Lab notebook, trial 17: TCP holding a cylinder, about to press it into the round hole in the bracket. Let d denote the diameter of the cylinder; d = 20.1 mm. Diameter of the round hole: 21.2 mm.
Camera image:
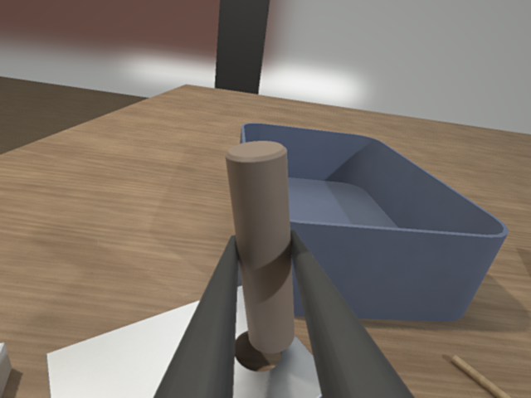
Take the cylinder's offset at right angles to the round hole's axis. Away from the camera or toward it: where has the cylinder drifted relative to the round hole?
Away from it
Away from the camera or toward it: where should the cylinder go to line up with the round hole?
Toward it
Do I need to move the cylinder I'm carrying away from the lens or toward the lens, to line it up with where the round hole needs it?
I need to move it toward the lens.
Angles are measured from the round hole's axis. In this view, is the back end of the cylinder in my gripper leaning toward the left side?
Yes
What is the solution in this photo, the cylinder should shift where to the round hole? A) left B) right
A
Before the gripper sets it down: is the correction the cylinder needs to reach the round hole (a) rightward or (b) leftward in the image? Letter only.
b
